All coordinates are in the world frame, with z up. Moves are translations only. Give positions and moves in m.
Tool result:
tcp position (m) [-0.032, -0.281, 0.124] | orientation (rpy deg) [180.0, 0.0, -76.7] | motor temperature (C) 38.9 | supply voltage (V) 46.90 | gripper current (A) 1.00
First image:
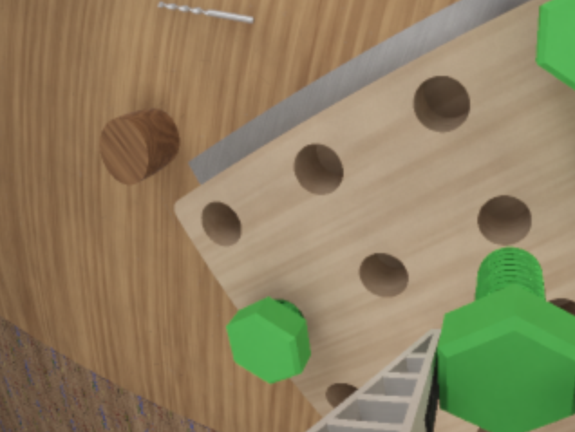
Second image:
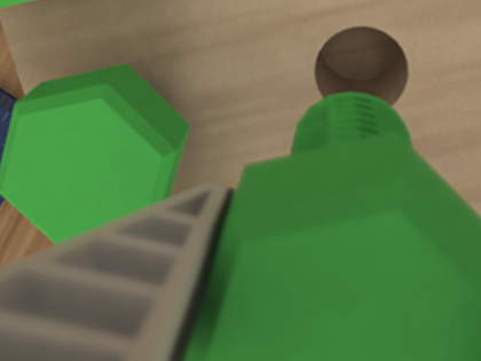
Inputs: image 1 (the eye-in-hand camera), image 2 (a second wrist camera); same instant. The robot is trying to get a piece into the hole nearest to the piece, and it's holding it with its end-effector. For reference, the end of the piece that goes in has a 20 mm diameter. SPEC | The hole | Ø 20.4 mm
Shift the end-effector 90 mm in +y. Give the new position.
[-0.032, -0.191, 0.124]
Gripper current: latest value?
1.00 A
